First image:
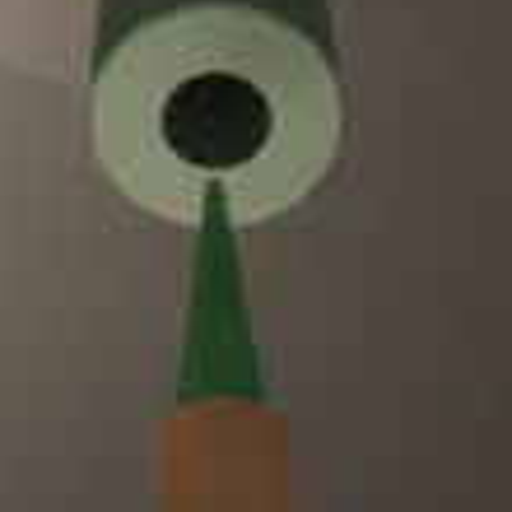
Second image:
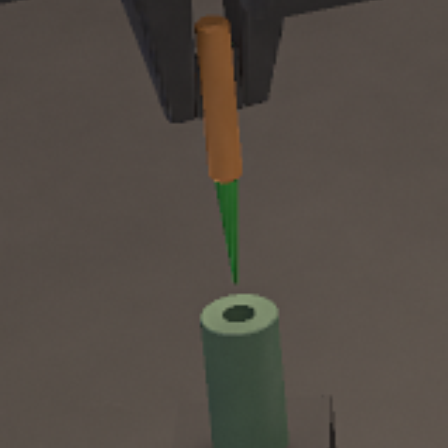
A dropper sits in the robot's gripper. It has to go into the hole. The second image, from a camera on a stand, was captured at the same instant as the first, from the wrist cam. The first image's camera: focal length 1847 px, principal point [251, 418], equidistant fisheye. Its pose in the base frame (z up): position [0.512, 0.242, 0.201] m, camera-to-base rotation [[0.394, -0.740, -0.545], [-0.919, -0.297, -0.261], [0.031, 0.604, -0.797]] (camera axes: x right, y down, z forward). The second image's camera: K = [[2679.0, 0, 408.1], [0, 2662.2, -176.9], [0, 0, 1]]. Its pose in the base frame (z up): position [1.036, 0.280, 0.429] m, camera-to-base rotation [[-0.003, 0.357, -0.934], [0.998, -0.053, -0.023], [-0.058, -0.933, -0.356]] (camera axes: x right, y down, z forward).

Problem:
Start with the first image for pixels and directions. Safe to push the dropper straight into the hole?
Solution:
Yes. It's lined up and straight, so push it straight in.
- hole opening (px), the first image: [216, 121]
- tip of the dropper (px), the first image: [214, 186]
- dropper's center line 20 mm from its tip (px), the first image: [219, 344]
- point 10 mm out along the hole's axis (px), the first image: [218, 187]
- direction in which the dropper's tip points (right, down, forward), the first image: [-0.03, -0.60, 0.80]
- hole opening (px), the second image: [238, 313]
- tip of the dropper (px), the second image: [236, 283]
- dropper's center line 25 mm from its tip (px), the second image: [227, 195]
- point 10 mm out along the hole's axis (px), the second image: [235, 279]
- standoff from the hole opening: 8.4 mm
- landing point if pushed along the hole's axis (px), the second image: [238, 311]
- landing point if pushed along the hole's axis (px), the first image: [213, 131]
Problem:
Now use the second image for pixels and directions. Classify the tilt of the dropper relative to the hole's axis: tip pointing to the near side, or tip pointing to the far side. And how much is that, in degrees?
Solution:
0.0 degrees
